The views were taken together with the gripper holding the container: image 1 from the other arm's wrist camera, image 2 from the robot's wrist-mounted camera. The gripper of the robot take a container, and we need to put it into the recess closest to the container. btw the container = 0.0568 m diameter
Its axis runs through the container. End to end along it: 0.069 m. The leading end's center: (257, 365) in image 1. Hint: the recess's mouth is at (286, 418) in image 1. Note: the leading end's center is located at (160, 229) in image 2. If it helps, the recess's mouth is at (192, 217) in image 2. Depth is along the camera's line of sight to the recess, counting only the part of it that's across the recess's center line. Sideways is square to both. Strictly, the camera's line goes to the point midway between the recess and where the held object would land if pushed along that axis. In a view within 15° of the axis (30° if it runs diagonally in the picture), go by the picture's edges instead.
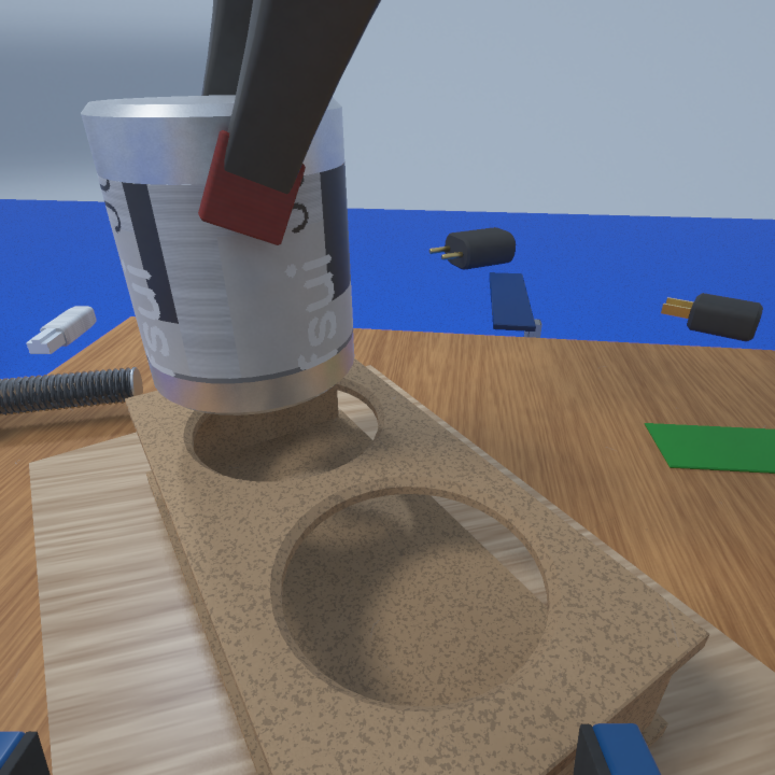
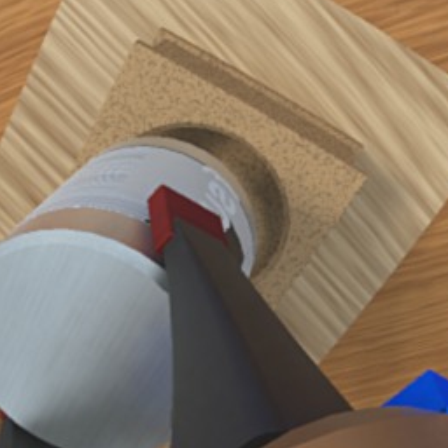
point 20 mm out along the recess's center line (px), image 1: (280, 361)
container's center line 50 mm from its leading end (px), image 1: (230, 185)
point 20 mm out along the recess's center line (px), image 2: (178, 243)
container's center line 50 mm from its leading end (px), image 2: (105, 315)
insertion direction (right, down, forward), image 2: [0.25, -0.43, 0.87]
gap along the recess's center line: 20 mm
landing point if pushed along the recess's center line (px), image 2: (175, 204)
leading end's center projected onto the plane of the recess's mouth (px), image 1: (265, 422)
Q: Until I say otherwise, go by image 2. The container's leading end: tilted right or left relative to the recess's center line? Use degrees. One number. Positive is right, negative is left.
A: 1
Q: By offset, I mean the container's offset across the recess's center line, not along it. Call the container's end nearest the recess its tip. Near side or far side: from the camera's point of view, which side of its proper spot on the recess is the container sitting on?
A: Near side
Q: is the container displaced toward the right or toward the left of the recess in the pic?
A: toward the left
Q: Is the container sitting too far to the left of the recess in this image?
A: Yes
